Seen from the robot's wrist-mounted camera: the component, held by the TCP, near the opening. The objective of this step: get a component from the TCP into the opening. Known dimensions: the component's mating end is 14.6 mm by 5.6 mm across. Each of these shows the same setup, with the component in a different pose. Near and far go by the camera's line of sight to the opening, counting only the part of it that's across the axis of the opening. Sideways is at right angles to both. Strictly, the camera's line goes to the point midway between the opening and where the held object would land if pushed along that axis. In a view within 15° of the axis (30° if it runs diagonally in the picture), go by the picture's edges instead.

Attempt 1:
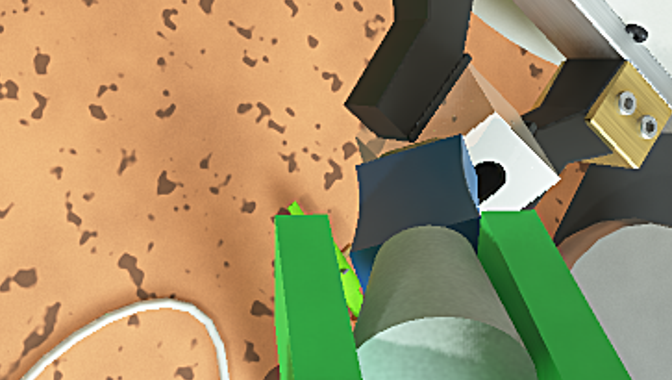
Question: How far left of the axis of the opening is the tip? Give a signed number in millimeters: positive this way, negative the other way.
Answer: 6.5
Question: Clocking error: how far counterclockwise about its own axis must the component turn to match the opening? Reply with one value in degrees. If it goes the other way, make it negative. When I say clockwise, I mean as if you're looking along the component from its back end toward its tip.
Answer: 22
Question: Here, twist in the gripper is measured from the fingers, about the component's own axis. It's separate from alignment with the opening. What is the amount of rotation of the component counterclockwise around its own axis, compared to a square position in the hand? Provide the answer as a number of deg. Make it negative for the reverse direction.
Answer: 20
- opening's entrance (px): [467, 192]
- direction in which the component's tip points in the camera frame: [0.18, -0.24, 0.95]

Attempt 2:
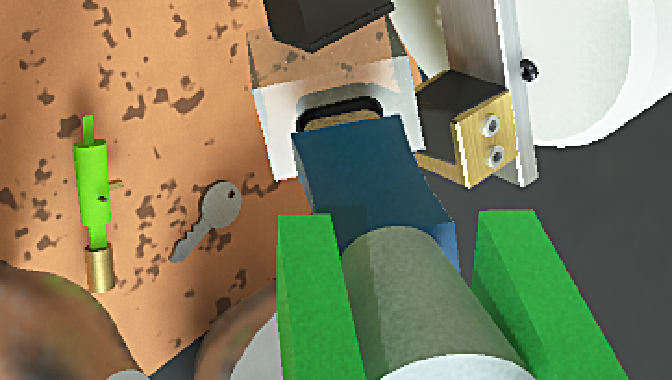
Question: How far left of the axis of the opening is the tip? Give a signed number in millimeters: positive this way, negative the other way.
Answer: 0.0
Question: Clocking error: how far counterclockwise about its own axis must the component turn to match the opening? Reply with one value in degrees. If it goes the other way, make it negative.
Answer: 3
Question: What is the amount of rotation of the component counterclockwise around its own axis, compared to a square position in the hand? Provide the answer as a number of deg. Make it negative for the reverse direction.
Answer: 9
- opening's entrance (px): [339, 119]
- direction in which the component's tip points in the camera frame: [-0.03, -0.37, 0.93]

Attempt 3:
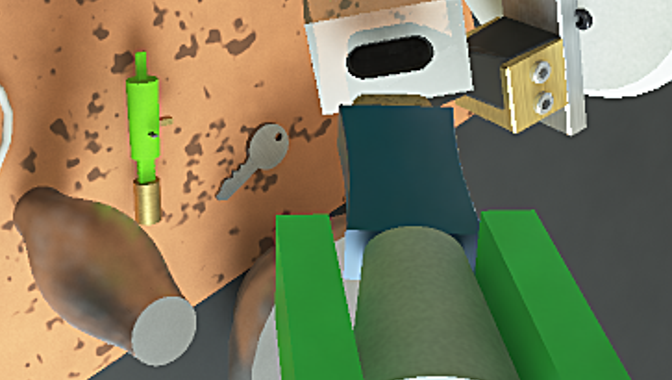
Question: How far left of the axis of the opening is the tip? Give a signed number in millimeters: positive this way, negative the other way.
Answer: 1.7
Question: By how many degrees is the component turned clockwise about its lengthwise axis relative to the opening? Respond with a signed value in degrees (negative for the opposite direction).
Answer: 12
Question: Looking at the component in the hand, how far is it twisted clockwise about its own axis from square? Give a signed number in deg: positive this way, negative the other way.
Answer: 0
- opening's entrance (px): [389, 57]
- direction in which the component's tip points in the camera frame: [0.10, -0.46, 0.88]

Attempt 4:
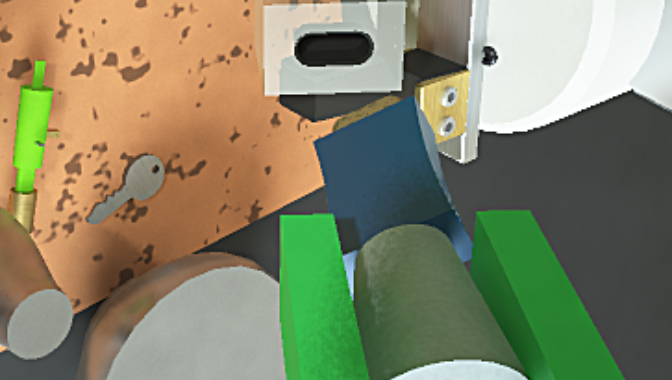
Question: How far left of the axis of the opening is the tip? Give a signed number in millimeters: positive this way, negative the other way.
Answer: -1.0
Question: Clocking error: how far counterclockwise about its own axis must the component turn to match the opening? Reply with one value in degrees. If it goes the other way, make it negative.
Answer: -28
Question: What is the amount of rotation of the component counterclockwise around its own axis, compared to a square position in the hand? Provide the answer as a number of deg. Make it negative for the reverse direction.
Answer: 28
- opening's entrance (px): [334, 48]
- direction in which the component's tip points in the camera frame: [0.04, -0.41, 0.91]
